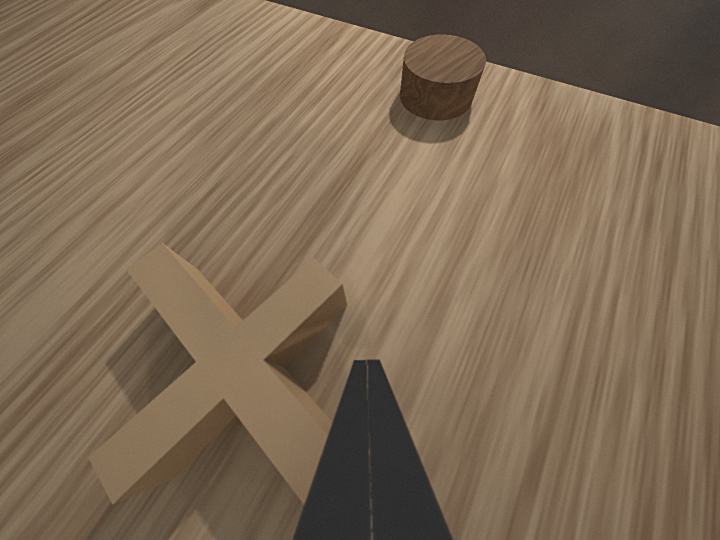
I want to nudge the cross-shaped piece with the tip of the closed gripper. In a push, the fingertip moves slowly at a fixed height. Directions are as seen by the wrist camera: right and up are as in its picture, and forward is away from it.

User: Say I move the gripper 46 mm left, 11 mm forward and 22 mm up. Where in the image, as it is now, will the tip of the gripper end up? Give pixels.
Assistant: [270, 309]

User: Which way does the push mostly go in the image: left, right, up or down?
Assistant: left

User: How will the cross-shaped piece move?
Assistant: It slides, and turns counterclockwise by about 20° (seen from above).

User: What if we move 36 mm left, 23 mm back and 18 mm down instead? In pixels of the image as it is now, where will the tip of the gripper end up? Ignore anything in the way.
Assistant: [266, 438]
